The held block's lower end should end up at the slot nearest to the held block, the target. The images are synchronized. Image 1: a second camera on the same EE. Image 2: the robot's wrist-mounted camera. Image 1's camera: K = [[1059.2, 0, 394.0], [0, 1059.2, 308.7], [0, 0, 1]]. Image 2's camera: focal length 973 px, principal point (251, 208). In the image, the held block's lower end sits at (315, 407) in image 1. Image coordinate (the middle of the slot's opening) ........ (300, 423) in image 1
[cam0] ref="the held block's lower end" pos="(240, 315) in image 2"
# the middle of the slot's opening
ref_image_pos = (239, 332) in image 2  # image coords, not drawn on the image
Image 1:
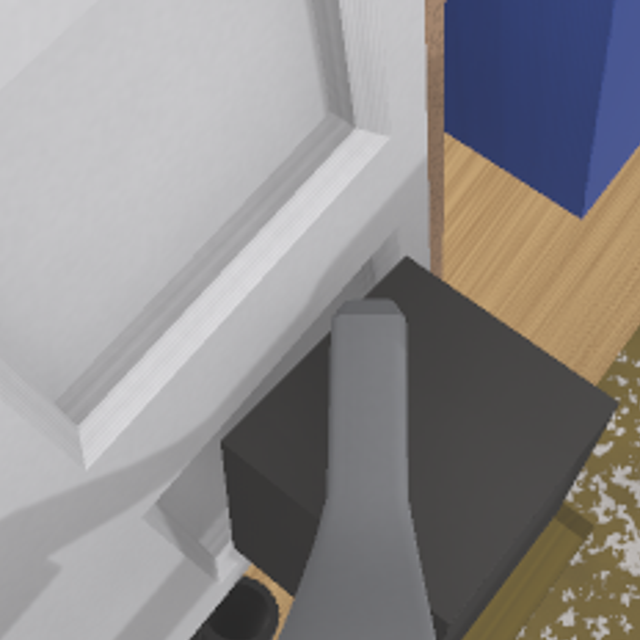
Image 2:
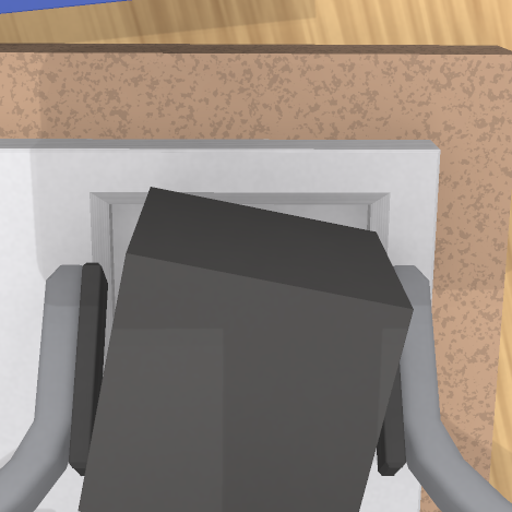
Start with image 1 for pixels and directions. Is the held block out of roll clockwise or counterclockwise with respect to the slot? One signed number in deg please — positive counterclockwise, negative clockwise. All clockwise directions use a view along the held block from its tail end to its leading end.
-12

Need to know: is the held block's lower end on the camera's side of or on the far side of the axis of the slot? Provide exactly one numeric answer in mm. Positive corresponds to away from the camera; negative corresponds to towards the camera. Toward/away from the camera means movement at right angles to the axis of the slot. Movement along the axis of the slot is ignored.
+0.5

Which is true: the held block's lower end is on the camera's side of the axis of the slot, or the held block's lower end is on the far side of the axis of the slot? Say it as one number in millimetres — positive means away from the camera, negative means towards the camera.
+0.5

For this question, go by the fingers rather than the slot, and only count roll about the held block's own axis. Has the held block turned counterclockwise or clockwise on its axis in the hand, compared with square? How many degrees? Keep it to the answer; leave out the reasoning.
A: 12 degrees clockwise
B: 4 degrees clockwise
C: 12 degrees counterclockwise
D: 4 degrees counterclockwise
A
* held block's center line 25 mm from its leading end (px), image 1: (503, 551)
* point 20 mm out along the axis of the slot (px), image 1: (448, 538)
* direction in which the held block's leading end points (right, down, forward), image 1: [-0.78, -0.56, 0.28]
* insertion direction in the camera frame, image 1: [-0.78, -0.56, 0.28]
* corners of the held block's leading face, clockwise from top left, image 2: (150, 186), (376, 231), (324, 435), (110, 395)
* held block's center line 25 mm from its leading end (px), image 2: (241, 407)
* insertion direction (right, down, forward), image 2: [-0.01, -0.26, 0.97]
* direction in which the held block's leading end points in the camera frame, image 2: [-0.01, -0.26, 0.97]
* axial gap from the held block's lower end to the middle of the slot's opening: 0.1 mm
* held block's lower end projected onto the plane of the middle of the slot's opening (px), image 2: (240, 314)
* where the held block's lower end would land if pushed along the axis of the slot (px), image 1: (314, 406)
